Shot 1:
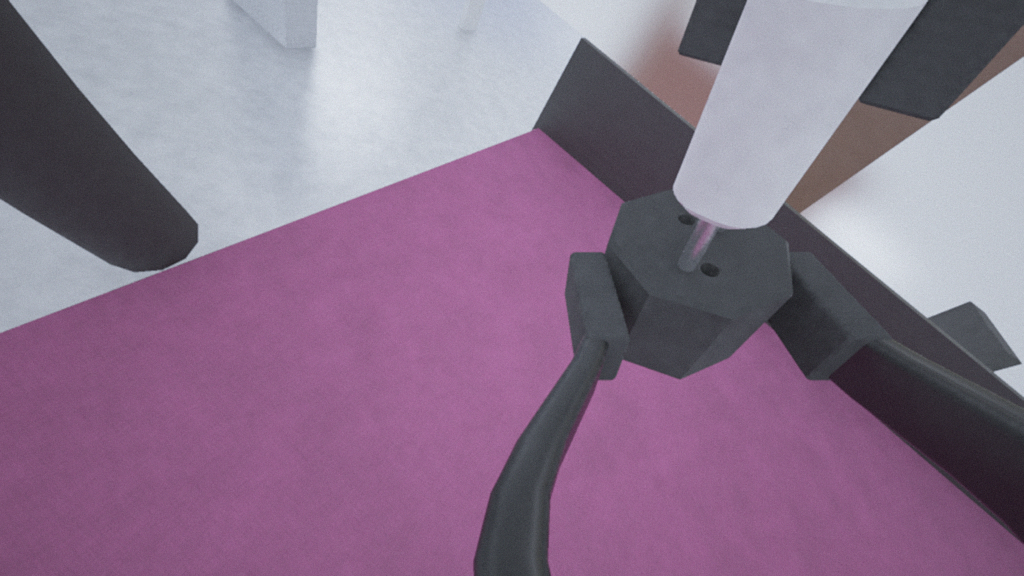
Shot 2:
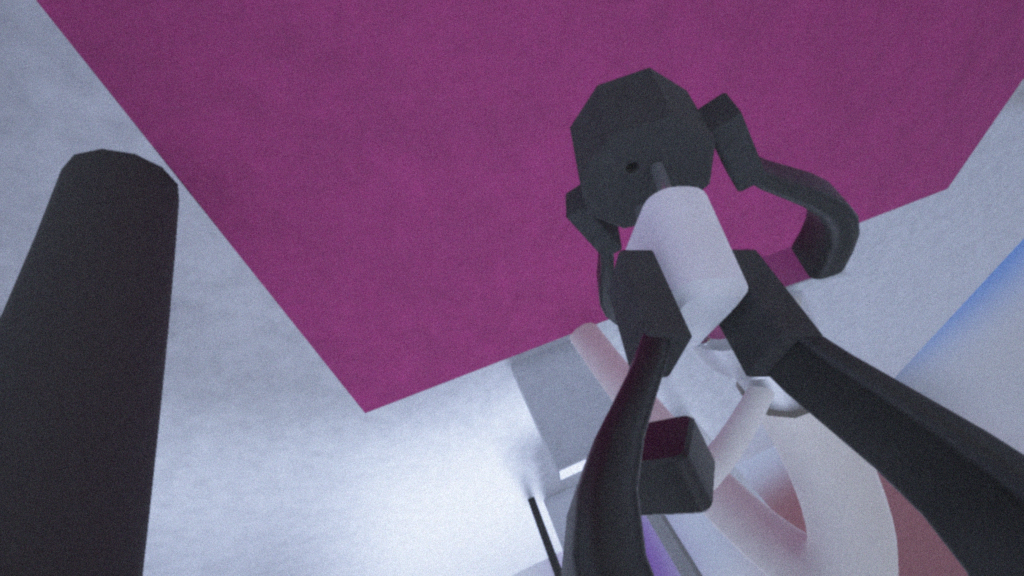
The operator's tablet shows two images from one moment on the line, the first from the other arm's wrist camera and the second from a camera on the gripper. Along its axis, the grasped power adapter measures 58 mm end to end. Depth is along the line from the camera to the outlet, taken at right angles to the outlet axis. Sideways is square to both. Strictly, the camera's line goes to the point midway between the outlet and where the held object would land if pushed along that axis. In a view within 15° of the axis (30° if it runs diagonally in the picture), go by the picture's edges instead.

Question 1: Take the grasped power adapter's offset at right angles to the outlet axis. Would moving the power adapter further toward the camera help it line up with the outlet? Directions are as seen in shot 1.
No
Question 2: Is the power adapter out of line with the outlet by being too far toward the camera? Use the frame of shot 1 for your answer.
Yes
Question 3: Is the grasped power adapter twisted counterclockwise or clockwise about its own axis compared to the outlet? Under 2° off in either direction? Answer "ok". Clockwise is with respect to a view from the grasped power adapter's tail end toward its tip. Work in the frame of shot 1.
Clockwise
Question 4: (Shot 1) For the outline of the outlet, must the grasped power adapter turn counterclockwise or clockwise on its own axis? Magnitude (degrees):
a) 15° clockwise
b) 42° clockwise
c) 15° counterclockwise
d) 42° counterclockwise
d
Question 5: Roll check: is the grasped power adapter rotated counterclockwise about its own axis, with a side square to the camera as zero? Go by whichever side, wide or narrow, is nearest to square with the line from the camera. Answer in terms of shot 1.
No
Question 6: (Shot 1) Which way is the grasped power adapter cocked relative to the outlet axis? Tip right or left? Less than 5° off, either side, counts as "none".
none
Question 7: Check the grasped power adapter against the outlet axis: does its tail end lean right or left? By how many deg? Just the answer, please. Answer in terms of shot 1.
Left, 1°
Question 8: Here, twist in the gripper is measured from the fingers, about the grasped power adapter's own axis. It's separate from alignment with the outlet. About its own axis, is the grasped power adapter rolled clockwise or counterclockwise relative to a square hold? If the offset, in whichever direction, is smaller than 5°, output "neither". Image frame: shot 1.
neither
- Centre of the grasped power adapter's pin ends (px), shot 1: (701, 246)
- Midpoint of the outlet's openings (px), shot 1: (698, 242)
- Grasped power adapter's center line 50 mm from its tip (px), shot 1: (831, 14)
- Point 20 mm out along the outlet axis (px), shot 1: (734, 177)
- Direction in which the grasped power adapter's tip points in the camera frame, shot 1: [0.02, 0.62, 0.78]
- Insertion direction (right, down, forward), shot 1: [0.00, 0.62, 0.78]
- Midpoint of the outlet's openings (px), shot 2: (644, 185)
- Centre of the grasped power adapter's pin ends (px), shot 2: (647, 188)
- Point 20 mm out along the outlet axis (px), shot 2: (658, 223)
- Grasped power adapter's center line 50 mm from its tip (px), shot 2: (684, 302)
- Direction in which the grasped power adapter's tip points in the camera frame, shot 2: [0.01, -0.82, 0.57]
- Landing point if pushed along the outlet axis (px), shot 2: (647, 187)
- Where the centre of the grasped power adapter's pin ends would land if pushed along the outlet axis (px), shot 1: (701, 247)
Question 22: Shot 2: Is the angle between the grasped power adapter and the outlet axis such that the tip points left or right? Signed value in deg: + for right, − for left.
1
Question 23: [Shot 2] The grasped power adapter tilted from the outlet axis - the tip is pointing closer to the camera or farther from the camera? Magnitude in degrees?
0°
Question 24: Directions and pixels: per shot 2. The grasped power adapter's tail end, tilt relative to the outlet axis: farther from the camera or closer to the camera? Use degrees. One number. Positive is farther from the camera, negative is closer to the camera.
0
